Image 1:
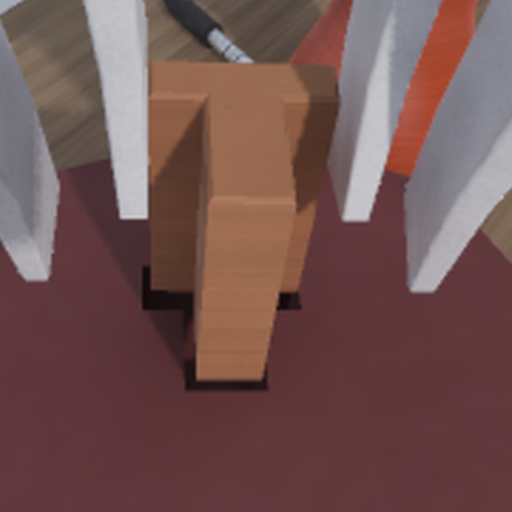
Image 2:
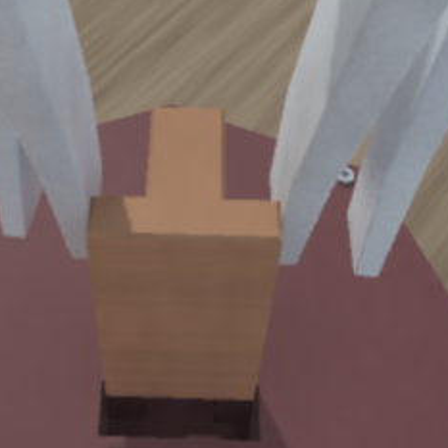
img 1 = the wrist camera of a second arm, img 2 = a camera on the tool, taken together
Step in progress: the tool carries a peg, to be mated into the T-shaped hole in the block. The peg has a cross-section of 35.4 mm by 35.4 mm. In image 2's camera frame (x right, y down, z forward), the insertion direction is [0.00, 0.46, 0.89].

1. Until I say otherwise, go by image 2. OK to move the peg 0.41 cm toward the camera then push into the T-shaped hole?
No. Swing the peg's top 5° toward the camera, pivoting on its tip. Then make that move, and push it straight in.
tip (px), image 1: (225, 318)
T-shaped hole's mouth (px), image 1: (222, 325)
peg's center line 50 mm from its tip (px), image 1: (243, 161)
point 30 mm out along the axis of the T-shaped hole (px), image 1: (230, 236)
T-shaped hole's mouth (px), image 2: (181, 366)
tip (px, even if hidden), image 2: (181, 338)
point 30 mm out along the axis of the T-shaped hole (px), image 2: (183, 306)
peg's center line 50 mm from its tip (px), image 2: (185, 198)
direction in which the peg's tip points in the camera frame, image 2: [0.00, 0.54, 0.84]
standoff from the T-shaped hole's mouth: 0.74 cm
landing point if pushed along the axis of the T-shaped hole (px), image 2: (181, 352)
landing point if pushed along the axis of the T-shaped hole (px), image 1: (224, 337)
